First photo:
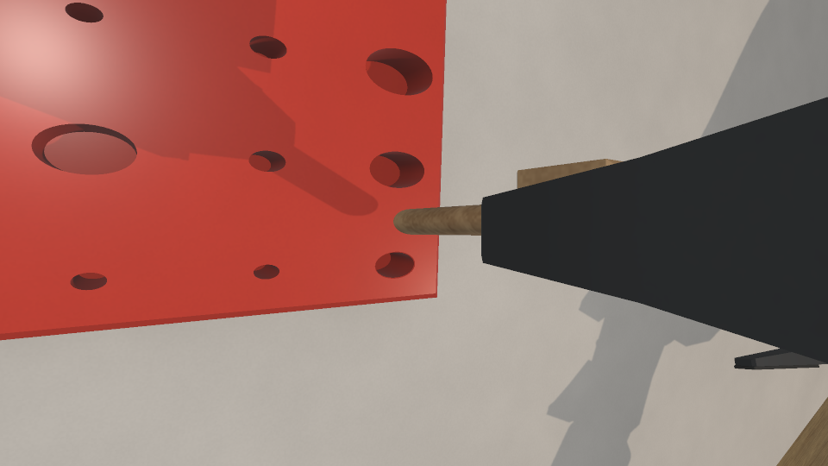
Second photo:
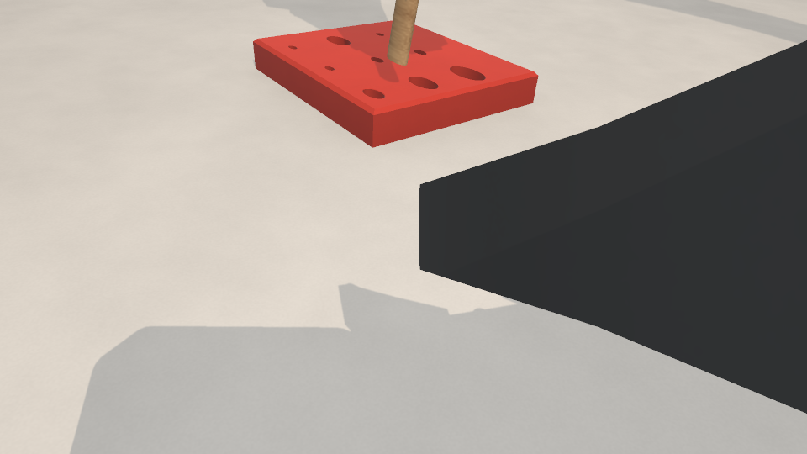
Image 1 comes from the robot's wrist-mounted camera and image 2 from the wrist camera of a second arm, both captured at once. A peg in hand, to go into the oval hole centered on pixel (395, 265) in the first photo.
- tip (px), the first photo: (412, 221)
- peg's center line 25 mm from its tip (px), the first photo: (477, 220)
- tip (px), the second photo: (397, 59)
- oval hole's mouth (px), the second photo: (373, 93)
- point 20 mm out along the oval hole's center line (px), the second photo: (374, 48)
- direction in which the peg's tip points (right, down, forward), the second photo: [-0.17, 0.79, 0.59]
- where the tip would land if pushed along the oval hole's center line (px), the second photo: (395, 86)
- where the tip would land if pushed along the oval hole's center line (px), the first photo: (390, 219)
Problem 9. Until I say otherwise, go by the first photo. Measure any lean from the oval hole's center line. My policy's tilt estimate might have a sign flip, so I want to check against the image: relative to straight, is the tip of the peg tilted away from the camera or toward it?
The tip is tilted toward the camera.
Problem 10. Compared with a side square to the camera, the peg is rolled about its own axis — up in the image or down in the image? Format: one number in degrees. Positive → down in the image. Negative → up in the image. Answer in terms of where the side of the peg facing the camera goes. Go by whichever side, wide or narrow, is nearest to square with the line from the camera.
-1.7
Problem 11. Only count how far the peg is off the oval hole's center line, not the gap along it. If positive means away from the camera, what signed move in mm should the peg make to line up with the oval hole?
+4.5 mm
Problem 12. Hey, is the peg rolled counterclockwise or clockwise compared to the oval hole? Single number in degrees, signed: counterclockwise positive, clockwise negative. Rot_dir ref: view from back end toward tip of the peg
-0.7
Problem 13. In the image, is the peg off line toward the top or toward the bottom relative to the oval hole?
Toward the top
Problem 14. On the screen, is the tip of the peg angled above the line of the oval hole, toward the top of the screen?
No
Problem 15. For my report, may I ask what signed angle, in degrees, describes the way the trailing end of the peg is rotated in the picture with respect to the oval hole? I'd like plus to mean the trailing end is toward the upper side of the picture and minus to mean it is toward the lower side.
+5.0°
